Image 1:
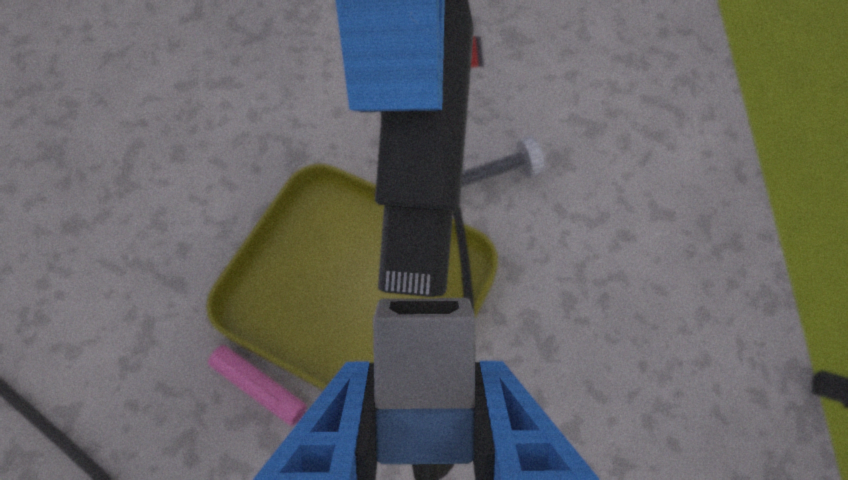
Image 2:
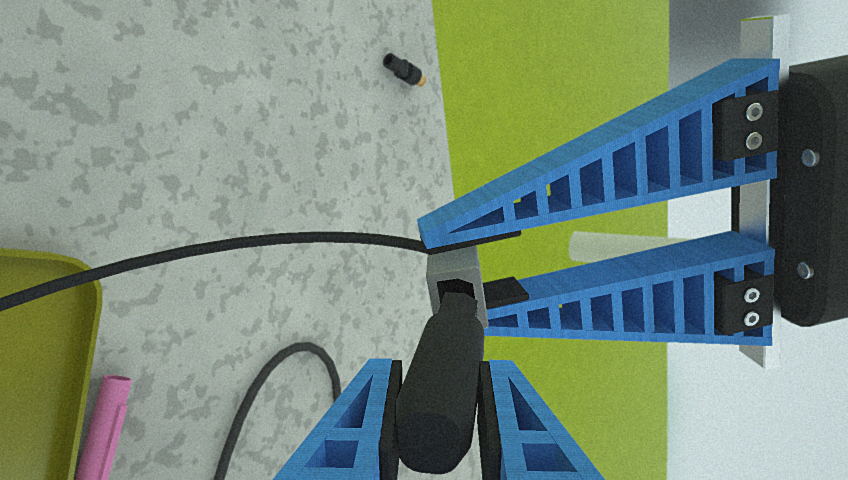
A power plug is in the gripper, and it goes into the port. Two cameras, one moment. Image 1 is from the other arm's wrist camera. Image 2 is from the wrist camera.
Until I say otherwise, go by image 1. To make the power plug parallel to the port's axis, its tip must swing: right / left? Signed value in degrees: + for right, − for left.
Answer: 5

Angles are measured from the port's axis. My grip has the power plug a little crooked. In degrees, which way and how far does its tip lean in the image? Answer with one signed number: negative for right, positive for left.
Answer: 5°

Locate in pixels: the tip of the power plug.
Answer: (410, 292)

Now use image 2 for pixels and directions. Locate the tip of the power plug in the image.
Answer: (461, 315)

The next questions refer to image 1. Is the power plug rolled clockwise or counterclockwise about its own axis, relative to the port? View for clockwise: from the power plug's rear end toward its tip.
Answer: Clockwise

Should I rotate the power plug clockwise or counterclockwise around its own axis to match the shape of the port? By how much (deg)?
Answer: Counterclockwise, 9 deg

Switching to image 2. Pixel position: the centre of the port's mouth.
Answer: (457, 301)

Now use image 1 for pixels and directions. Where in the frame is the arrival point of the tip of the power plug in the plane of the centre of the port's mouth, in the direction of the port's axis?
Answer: (411, 308)

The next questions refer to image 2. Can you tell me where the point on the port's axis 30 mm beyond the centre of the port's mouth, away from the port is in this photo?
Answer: (461, 362)

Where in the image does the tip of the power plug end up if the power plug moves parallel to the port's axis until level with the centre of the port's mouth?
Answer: (460, 309)

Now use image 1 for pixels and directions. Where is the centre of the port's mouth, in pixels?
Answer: (424, 307)

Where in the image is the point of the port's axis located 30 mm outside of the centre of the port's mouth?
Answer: (423, 144)

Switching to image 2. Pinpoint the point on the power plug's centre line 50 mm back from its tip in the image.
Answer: (433, 425)

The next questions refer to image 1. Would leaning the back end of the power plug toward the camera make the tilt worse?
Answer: No

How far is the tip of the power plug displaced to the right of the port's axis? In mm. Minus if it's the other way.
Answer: -2

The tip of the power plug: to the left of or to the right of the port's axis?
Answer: Left

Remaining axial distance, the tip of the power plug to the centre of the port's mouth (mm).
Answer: 3 mm

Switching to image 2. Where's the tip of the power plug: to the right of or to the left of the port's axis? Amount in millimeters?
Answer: Right, 1 mm

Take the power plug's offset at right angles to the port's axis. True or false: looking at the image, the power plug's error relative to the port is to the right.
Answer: True
